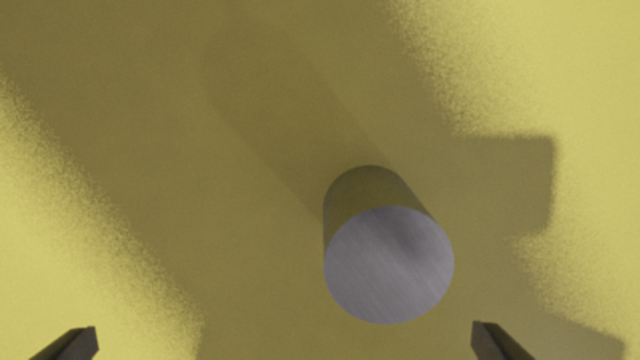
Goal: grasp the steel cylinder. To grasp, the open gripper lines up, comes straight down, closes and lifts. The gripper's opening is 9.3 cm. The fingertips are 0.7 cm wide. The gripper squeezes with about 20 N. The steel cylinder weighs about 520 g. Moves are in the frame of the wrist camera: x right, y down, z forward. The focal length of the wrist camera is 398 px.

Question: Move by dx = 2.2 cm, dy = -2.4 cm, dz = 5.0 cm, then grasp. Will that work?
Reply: Yes

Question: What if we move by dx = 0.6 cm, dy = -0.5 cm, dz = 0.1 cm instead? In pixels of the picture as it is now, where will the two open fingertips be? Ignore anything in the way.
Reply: [125, 316] and [494, 312]

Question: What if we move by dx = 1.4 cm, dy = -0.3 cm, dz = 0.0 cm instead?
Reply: [152, 326] and [524, 322]
